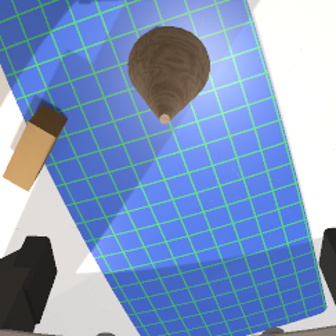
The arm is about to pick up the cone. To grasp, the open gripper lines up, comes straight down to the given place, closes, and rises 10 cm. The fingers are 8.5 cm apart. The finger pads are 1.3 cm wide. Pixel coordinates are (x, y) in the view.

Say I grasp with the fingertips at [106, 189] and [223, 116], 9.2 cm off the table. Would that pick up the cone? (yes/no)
no
